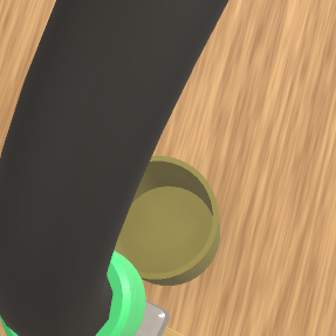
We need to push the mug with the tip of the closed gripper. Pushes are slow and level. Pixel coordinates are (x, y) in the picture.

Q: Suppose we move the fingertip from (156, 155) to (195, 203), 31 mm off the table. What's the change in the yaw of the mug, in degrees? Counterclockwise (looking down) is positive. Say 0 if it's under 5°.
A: -37
